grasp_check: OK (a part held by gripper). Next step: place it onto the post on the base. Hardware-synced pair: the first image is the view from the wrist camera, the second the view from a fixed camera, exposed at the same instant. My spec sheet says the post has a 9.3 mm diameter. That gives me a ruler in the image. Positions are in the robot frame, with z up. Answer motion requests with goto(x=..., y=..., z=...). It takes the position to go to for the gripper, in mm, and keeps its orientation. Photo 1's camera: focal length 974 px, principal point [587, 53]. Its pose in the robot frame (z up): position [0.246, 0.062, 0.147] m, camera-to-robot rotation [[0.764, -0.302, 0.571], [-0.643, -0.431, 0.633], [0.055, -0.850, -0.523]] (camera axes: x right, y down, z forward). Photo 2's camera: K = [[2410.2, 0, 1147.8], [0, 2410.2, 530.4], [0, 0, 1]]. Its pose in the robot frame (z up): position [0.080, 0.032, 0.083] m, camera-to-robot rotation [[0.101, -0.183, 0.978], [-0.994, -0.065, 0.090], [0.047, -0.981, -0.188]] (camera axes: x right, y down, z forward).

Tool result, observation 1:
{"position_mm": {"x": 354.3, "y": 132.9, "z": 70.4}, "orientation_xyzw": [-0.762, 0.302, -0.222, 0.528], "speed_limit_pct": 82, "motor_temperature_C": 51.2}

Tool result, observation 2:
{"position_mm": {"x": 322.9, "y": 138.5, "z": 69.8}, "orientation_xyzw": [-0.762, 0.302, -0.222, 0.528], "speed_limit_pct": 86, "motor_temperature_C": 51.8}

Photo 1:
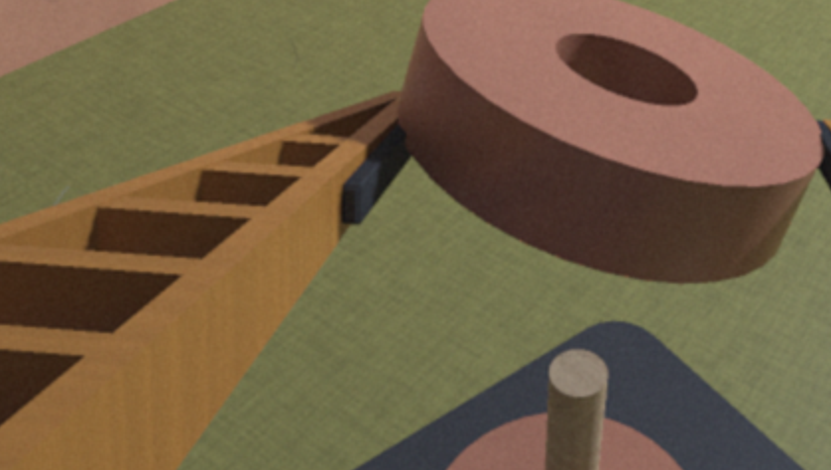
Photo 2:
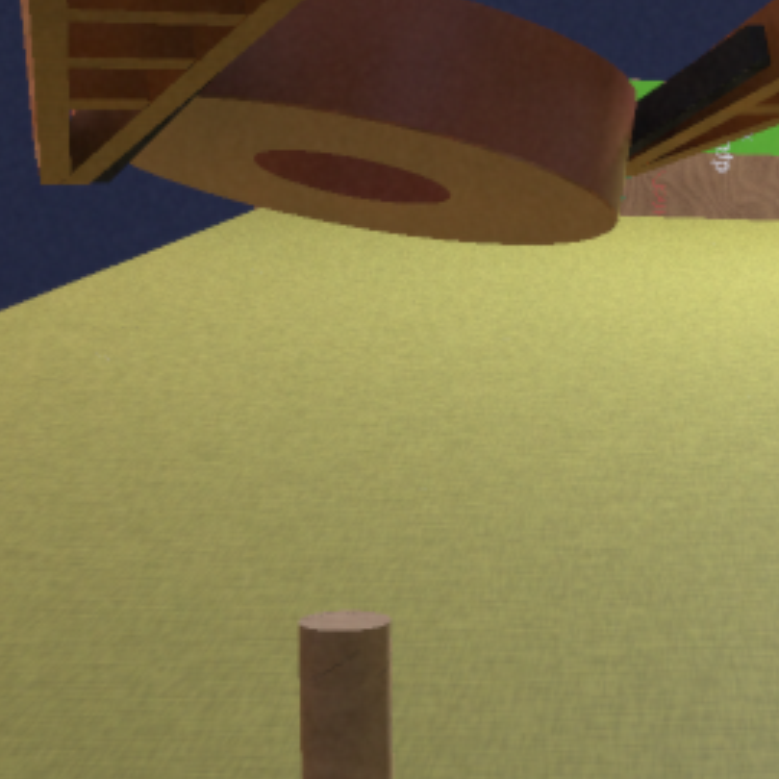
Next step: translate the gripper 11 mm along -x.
goto(x=311.9, y=138.5, z=69.8)
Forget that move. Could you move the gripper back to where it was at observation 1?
goto(x=354.3, y=132.9, z=70.4)
